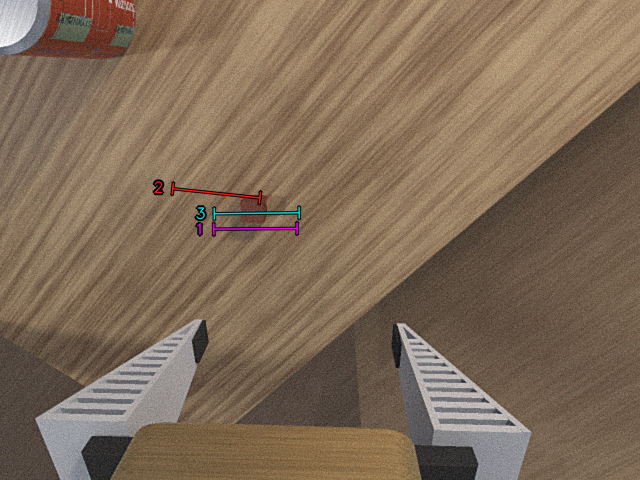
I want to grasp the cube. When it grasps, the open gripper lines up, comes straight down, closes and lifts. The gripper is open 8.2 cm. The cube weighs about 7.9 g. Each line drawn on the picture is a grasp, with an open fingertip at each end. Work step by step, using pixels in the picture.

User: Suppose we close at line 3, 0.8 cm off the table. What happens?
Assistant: Open fingertips: (214, 213) and (299, 212)
Way in: clear.
The fingers overlap it by 1.3 cm from their tips.
Width at the pads: 2.0 cm
Once gripped, the pads press on it head-on.
Weight: about 7.9 g
Center of mass: (254, 208), 0.7 cm horizontally from the middle of where it's gripped
The pads can hold that.
Answer: It's held firmly, and lifts cleanly.
